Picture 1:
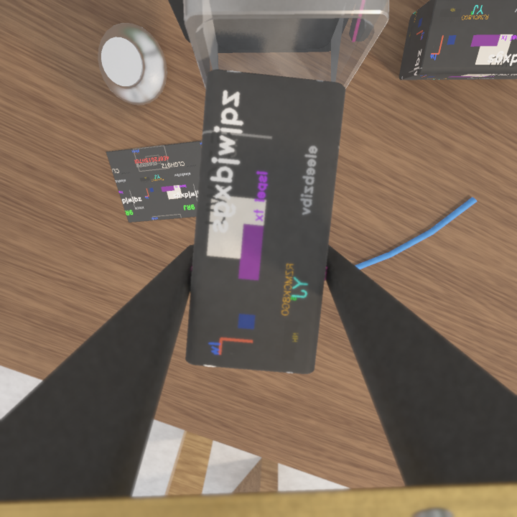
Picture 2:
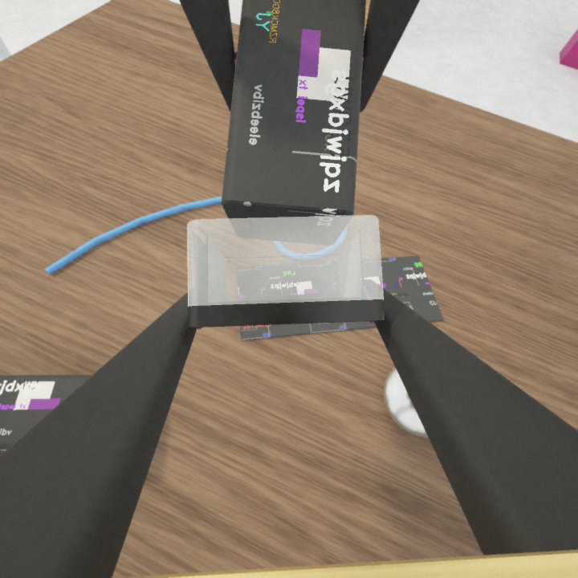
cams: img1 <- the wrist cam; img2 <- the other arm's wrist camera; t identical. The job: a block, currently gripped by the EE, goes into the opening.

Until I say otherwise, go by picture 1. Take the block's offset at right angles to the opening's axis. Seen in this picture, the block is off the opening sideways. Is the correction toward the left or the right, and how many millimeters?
Toward the right, 2.2 mm

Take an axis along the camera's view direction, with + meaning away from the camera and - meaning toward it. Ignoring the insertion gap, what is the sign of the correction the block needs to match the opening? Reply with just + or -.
-

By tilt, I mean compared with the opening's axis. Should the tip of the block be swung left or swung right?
It should be swung left.

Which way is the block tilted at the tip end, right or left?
Right

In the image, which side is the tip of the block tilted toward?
Right
